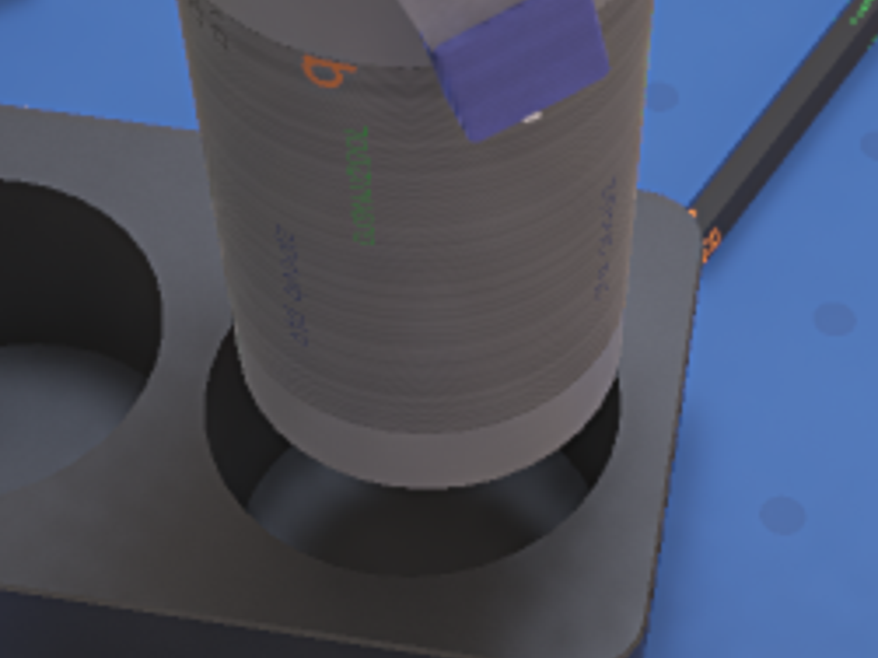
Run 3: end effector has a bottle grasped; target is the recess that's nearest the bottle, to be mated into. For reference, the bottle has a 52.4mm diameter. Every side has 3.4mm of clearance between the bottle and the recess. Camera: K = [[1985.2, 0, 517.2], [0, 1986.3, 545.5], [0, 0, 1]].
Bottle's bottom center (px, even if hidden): [430, 337]
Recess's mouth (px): [413, 397]
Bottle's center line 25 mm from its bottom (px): [426, 215]
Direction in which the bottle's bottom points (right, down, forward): [-0.01, 0.52, 0.85]
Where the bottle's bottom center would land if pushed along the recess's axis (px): [433, 388]
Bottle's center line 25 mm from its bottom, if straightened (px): [426, 215]
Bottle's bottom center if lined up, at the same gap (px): [410, 346]
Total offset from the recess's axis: 3.2 mm
